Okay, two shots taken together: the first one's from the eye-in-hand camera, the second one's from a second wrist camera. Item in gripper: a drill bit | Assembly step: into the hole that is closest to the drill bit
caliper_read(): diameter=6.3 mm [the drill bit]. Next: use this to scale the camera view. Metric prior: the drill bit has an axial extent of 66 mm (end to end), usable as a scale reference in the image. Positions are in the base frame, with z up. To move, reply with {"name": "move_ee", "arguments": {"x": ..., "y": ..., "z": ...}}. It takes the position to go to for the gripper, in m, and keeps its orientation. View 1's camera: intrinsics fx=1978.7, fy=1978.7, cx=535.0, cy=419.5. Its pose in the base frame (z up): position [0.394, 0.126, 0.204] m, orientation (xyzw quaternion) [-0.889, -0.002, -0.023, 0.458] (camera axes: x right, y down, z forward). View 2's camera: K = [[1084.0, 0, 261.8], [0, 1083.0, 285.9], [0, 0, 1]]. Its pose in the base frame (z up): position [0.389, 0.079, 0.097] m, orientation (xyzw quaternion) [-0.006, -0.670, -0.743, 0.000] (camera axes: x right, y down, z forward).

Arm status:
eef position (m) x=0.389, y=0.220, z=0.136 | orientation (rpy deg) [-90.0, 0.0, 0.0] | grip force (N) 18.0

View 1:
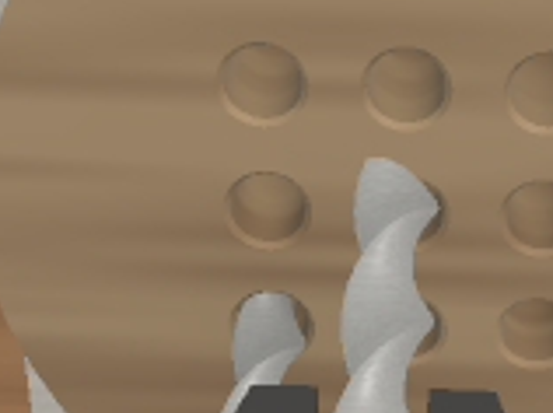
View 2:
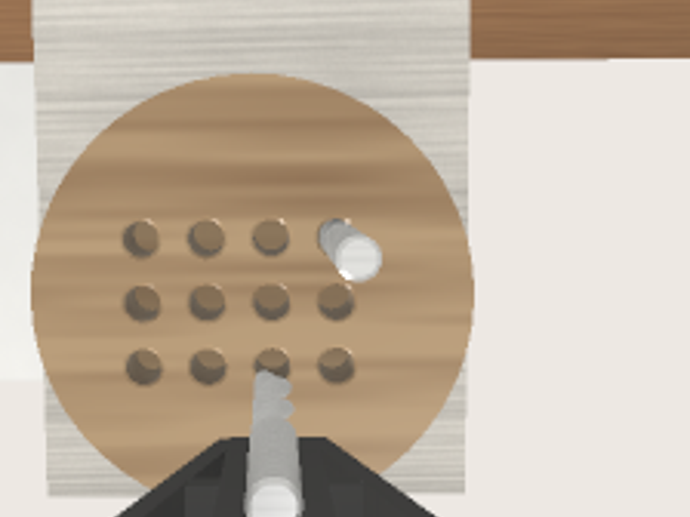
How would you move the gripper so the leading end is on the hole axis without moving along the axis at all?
{"name": "move_ee", "arguments": {"x": 0.389, "y": 0.220, "z": 0.136}}
